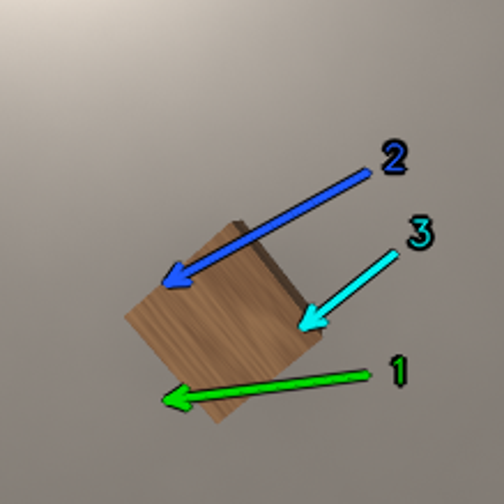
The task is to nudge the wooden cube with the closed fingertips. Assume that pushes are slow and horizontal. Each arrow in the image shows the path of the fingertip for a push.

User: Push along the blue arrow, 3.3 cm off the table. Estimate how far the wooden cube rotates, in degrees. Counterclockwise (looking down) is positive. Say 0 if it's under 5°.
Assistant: 47
